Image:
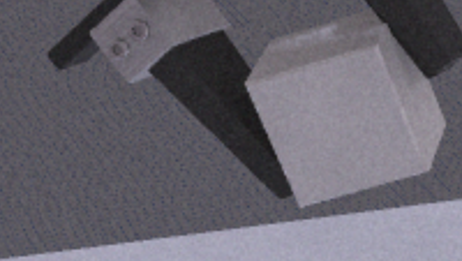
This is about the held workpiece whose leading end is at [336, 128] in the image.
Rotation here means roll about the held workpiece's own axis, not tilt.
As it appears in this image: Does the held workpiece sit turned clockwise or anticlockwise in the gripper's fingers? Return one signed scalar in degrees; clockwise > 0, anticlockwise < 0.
23

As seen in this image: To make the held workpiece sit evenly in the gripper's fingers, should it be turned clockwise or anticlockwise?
anticlockwise
